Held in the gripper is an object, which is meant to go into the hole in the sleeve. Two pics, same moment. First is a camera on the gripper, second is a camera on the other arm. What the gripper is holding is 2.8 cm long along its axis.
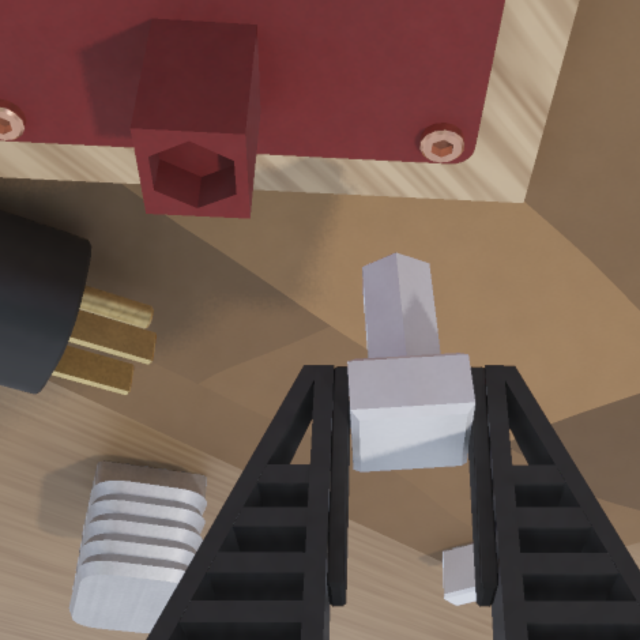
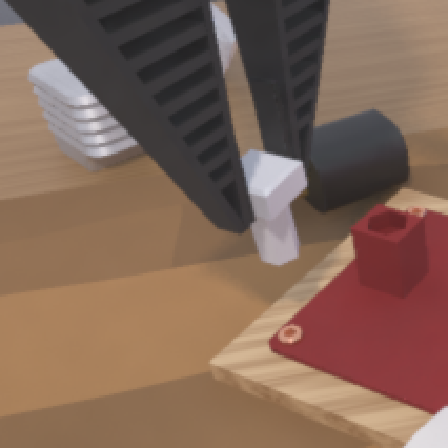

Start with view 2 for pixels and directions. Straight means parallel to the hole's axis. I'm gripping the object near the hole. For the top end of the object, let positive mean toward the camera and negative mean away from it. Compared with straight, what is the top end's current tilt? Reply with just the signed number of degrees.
4

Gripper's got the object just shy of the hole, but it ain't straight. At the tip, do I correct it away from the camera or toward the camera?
Toward

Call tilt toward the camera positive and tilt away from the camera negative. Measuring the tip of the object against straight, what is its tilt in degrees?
-4°

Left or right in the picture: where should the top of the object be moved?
Right

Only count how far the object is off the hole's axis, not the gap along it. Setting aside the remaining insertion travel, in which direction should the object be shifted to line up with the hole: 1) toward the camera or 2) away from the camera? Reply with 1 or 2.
2

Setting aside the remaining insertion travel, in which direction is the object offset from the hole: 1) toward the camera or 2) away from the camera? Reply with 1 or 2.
1

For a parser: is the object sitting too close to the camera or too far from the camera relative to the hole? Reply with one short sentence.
It is too close to the camera.

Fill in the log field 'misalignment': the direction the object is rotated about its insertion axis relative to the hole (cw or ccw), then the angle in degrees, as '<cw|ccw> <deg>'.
ccw 4

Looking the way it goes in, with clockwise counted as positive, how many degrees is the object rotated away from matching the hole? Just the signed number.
-4

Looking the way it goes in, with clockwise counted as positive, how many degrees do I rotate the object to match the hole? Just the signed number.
+4

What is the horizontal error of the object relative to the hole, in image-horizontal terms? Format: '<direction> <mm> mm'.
left 30.3 mm
